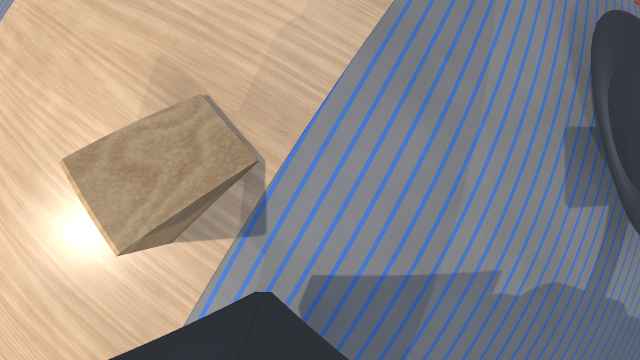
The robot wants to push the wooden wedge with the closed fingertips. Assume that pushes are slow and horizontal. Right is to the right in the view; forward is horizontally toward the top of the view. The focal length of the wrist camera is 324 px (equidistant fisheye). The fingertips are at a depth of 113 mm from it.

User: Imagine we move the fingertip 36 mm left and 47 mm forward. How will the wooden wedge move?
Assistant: It slides, and turns counterclockwise by about 10° (seen from above).
